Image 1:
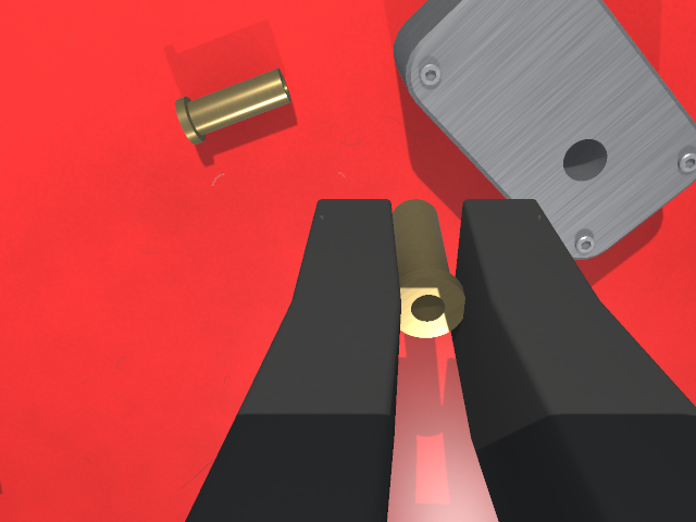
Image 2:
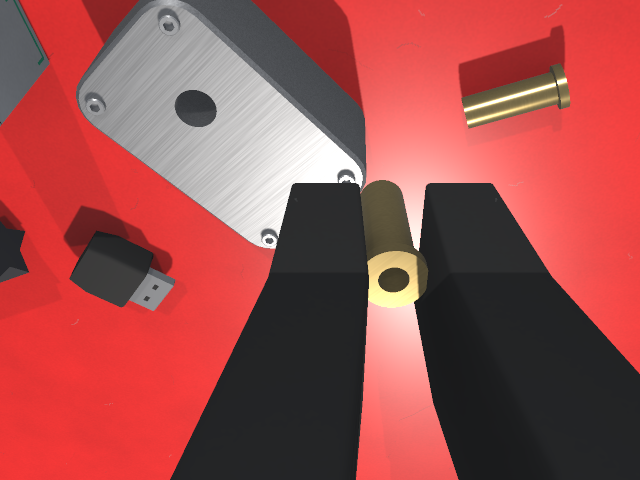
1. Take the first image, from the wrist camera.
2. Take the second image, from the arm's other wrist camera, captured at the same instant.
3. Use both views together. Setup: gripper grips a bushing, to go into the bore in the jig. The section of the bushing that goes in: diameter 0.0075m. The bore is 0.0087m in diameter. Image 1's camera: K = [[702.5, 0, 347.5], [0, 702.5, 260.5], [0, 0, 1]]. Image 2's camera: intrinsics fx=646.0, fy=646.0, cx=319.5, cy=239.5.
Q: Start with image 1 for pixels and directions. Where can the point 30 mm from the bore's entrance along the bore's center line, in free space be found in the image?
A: (648, 221)
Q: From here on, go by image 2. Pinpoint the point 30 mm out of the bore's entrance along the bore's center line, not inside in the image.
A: (163, 196)
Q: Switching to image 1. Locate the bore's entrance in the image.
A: (585, 160)
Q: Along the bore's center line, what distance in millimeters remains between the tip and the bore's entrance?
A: 28.9 mm
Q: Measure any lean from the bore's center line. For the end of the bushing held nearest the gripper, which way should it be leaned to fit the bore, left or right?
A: right
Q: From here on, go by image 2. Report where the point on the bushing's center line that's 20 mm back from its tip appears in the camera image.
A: (391, 268)
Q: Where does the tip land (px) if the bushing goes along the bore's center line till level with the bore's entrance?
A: (376, 114)
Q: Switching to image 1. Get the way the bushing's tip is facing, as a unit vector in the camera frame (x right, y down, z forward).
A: [0.00, -0.56, 0.83]
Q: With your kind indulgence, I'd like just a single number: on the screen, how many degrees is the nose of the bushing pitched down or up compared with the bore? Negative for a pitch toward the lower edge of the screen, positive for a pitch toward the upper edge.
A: +7.0°
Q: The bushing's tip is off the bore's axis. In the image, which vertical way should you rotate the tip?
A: Down
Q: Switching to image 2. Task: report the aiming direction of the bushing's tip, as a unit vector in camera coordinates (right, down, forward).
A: [0.00, -0.56, 0.83]
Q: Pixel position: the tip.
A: (381, 199)
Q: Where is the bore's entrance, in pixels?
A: (195, 108)
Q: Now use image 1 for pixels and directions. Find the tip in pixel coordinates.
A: (414, 219)
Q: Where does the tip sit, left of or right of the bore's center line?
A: Left
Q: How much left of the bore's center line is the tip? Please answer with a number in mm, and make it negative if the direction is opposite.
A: 37.5
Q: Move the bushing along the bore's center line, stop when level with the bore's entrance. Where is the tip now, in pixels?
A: (396, 160)
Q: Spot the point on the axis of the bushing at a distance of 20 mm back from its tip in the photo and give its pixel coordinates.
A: (425, 295)
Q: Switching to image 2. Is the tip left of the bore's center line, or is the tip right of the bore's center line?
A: Right
